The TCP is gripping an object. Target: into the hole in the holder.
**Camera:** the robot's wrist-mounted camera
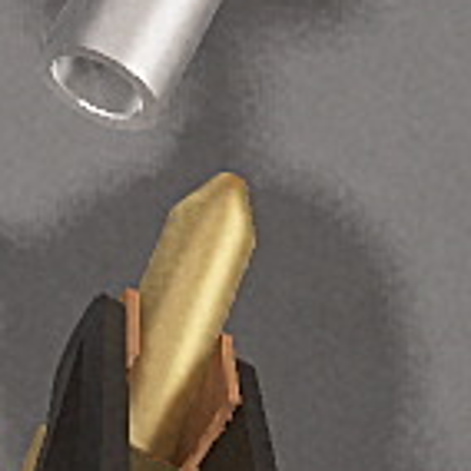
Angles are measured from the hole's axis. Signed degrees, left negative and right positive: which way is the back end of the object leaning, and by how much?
+4°
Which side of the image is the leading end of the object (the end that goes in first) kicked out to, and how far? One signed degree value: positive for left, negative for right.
4°
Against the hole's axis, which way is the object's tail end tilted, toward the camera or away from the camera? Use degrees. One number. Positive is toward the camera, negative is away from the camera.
-6
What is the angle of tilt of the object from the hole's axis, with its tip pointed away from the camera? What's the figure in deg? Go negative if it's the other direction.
-6
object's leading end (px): (232, 179)
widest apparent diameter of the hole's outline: 95 px
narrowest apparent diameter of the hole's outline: 43 px
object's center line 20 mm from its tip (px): (174, 322)
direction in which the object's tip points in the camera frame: [0.37, -0.87, 0.32]
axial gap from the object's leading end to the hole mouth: 2.0 mm
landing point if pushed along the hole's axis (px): (238, 166)
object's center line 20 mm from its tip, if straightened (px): (166, 312)
